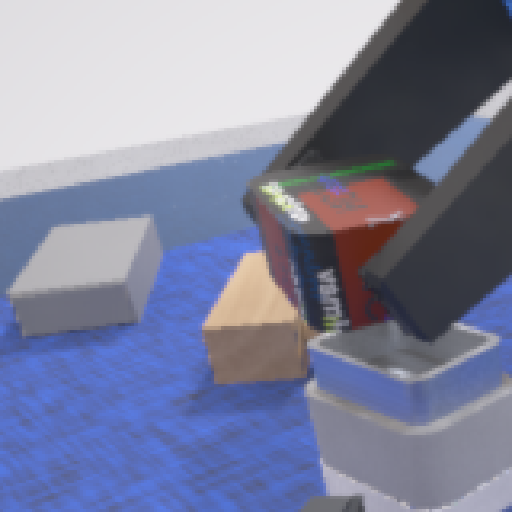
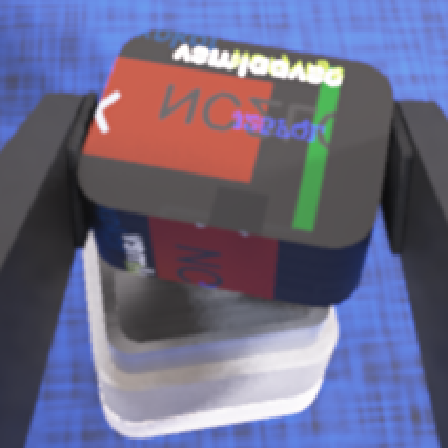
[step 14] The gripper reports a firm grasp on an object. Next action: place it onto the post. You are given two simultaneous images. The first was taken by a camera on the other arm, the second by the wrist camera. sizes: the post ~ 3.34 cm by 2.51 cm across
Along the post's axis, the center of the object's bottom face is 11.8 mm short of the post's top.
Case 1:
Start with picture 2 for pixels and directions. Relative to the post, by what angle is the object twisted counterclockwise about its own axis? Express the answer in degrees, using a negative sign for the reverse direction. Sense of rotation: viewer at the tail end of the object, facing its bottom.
-22
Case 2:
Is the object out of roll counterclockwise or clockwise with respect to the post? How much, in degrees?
clockwise, 22°
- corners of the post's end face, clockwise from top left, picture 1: (299, 343), (394, 304), (508, 338), (413, 385)
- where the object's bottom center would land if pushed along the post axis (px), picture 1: (373, 342)
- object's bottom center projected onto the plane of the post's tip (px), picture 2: (235, 237)
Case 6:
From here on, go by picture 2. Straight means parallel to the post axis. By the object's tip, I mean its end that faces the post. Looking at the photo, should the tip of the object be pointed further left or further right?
It should be pointed further left.
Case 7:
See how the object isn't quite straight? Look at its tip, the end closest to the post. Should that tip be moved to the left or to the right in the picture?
Left
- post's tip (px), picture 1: (403, 341)
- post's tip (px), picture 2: (210, 262)
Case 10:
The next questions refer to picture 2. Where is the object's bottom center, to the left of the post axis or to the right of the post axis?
right
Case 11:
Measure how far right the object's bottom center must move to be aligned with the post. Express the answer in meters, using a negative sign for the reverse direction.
-0.0033
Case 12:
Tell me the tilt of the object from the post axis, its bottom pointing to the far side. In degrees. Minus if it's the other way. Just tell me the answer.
-1
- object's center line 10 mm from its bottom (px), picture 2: (240, 160)
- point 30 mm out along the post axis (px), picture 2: (218, 157)
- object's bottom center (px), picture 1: (363, 283)
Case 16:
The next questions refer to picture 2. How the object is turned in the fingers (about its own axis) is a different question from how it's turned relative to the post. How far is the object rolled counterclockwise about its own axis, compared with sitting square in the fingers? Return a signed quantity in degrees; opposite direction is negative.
-11
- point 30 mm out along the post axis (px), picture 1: (378, 179)
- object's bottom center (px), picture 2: (239, 199)
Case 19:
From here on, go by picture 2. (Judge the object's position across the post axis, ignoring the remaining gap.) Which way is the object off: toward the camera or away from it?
Away from the camera, 4.8 mm.
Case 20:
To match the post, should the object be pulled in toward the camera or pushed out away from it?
Pulled in
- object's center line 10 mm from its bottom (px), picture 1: (354, 230)
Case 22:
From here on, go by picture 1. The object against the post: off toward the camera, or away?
away
